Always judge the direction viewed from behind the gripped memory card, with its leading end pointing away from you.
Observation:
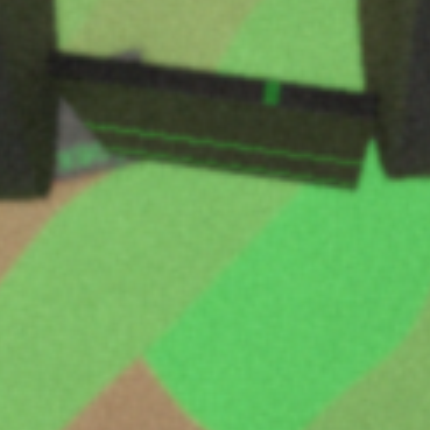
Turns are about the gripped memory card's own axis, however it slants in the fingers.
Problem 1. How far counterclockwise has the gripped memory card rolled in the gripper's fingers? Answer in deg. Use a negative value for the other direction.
-12
